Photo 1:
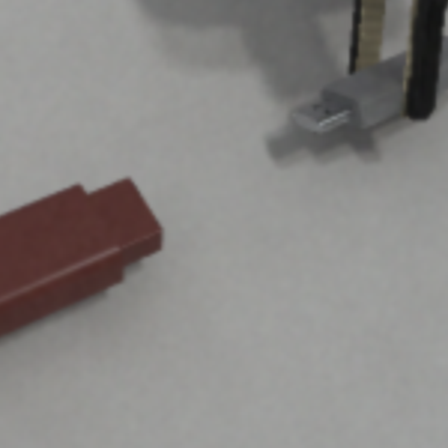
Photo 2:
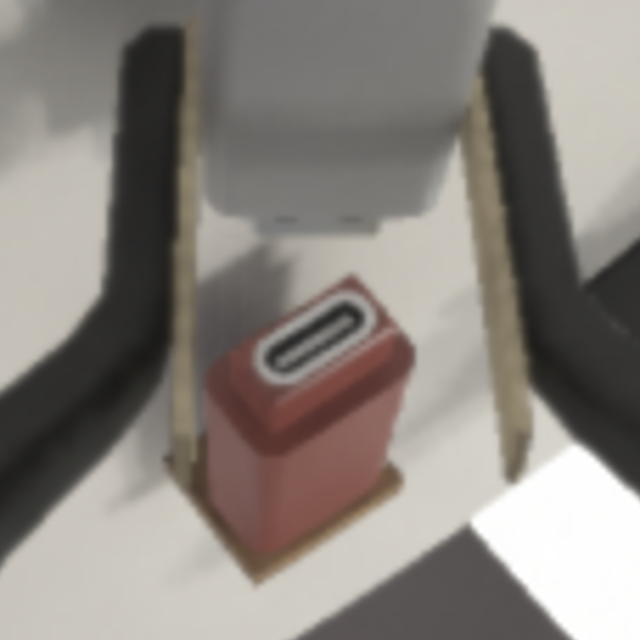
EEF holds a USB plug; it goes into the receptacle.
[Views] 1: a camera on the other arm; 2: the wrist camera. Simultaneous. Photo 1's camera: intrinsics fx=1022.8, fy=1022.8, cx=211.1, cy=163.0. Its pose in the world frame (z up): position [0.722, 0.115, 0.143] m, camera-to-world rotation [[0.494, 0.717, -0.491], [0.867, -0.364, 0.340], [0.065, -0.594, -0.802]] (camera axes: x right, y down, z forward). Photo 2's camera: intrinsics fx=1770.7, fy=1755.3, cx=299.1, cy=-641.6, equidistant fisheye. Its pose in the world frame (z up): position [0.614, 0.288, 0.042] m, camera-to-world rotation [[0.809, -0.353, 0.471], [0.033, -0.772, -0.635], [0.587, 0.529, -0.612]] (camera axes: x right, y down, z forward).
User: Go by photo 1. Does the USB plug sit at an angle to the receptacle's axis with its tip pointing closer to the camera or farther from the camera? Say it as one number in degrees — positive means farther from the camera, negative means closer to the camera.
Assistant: 1

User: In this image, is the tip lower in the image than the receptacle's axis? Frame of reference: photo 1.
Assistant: no

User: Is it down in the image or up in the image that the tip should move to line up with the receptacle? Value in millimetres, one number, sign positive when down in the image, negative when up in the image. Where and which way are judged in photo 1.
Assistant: 3.2

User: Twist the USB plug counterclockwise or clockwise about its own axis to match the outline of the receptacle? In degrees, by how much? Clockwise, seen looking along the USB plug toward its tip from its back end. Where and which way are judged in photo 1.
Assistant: counterclockwise, 35°

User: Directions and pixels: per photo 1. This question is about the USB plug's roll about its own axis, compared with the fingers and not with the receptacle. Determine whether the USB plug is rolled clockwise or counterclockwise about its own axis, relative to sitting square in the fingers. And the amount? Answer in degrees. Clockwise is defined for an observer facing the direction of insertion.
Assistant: 0°

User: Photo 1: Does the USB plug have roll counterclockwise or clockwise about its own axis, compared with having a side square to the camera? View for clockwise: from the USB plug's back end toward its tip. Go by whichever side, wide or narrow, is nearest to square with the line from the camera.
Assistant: counterclockwise
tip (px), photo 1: (306, 123)
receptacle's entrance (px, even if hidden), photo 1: (146, 212)
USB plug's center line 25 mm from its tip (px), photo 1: (426, 70)
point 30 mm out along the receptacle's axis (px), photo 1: (307, 143)
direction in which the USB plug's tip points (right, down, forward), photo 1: [-0.86, 0.38, -0.33]
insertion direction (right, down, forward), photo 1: [-0.87, 0.36, -0.34]
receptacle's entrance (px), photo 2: (315, 338)
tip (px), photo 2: (314, 219)
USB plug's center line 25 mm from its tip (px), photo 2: (340, 31)
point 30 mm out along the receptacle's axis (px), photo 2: (335, 185)
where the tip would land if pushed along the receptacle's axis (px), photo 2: (297, 373)
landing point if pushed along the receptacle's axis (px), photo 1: (138, 193)
